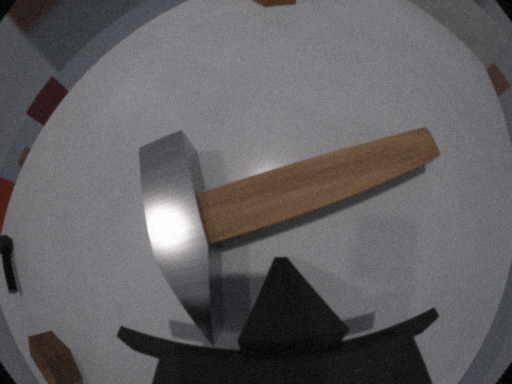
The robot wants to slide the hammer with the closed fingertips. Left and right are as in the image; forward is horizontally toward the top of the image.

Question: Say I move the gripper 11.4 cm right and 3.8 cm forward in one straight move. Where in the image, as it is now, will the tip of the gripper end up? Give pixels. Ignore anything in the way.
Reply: (424, 191)

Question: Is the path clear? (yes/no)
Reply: yes
